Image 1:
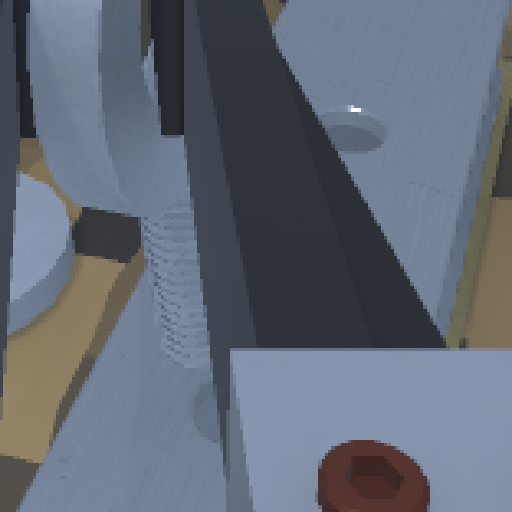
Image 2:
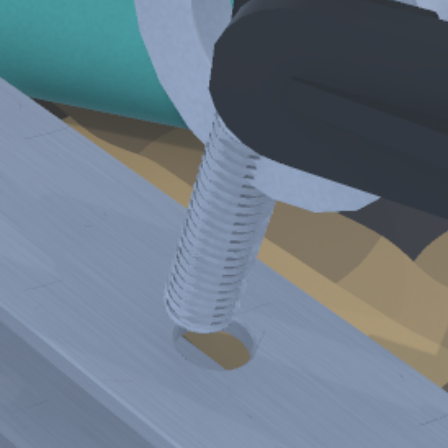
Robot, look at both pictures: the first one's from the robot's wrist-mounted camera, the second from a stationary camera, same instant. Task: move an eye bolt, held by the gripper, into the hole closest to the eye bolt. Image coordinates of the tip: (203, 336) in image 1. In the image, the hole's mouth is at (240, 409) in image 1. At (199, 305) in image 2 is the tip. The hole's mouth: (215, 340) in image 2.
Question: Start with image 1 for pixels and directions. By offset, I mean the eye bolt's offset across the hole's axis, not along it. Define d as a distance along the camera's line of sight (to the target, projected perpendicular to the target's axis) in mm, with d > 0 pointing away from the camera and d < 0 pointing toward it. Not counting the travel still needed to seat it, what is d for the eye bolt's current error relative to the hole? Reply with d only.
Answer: 2
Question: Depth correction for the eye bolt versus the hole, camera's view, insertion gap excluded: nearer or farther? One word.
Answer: nearer
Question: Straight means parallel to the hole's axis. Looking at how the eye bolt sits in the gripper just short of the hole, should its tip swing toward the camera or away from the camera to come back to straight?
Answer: Its tip should swing 6.6° toward the camera.
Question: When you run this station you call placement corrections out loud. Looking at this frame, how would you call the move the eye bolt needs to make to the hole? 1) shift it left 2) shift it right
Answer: 2
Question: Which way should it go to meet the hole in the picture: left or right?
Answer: Right
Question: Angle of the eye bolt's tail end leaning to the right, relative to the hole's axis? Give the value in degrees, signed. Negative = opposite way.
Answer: -6.0
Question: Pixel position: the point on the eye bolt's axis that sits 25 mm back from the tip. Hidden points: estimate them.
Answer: (179, 171)
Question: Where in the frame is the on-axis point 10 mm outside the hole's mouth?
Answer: (242, 342)
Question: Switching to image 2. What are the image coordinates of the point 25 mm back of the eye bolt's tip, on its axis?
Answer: (241, 173)
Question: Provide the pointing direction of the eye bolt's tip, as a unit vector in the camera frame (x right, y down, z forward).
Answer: [-0.17, 0.62, 0.77]
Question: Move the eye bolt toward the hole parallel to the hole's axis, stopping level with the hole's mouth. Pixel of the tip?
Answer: (190, 353)
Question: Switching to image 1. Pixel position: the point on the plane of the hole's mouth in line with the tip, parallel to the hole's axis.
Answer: (202, 394)
